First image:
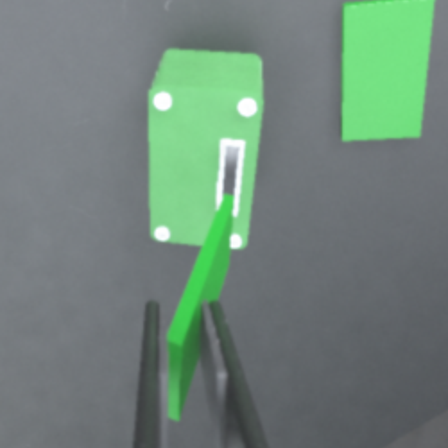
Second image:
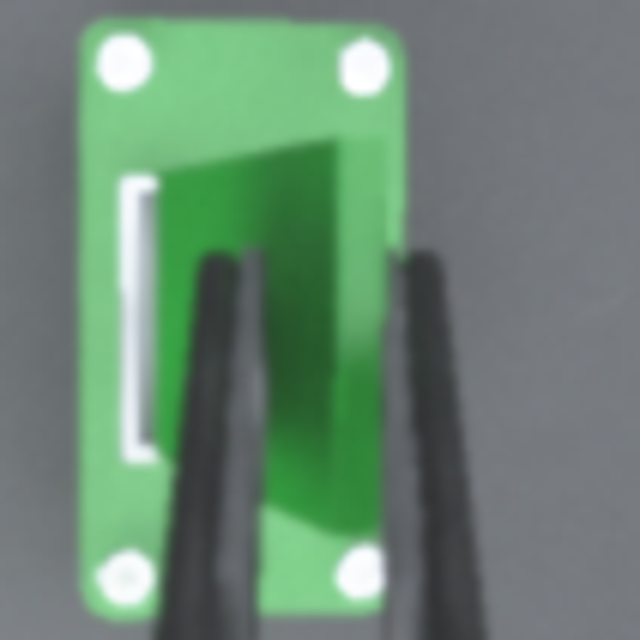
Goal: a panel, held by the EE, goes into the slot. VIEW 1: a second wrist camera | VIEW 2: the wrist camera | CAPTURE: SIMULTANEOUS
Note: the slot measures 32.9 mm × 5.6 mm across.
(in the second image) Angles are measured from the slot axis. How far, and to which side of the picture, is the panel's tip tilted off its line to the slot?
11° to the left

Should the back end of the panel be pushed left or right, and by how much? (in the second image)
Left, 11°
